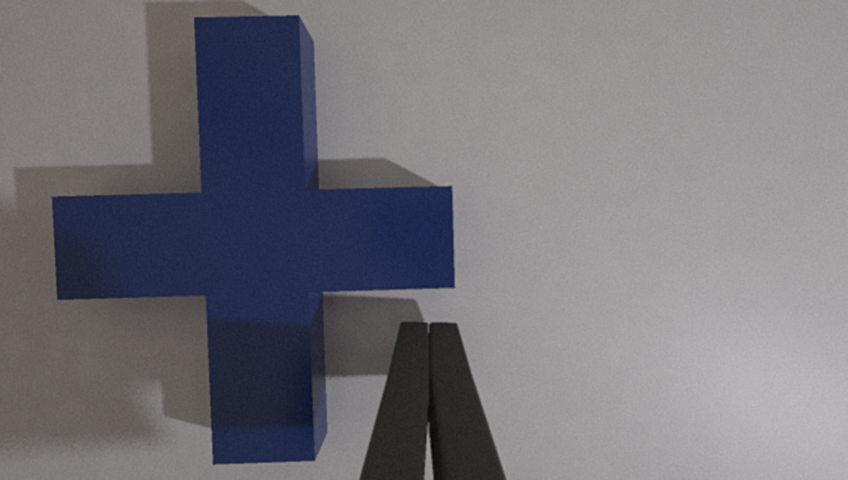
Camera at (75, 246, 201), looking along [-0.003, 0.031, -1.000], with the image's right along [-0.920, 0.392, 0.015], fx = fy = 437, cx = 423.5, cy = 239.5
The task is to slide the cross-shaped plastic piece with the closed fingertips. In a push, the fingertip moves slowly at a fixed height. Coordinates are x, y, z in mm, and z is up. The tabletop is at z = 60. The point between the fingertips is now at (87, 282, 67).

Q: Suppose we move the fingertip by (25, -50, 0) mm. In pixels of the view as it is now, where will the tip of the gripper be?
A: (288, 235)

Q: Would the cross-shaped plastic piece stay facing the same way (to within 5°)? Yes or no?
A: No

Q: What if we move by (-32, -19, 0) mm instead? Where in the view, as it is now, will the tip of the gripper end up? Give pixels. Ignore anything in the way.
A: (498, 254)
